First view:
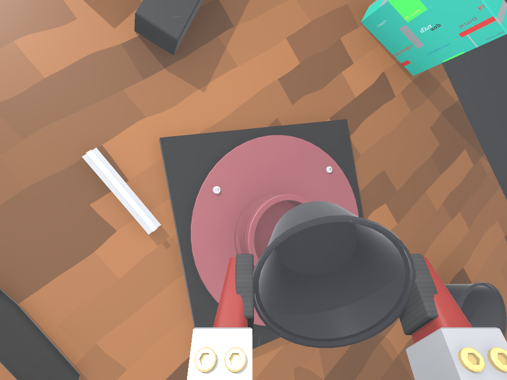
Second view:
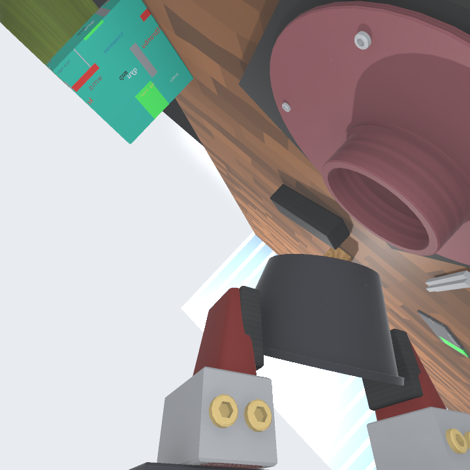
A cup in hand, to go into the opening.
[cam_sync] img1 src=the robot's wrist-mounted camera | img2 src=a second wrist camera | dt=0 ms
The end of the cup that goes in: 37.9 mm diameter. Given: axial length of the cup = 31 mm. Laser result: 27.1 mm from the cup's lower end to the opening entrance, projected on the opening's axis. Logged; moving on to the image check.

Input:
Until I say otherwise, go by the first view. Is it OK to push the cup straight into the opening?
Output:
No. Swing the cup's tail end 29.8° toward the top of the picture and 17.0° further from the camera, pivoting on its leading end. Move the cup 1.6 mm toward the bottom of the picture and 3.3 mm further from the camera. Then guide it straight in.
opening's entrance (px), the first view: [289, 238]
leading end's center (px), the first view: [315, 240]
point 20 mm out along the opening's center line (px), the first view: [311, 243]
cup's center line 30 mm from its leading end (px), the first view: [331, 287]
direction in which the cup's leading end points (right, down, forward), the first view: [0.00, -0.39, 0.92]
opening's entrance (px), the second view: [373, 210]
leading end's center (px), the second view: [321, 270]
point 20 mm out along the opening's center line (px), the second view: [334, 252]
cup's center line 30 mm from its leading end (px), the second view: [309, 359]
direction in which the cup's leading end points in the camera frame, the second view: [0.21, -0.94, 0.28]
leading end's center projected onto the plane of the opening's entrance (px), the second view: [373, 214]
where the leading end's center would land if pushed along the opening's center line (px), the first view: [284, 234]
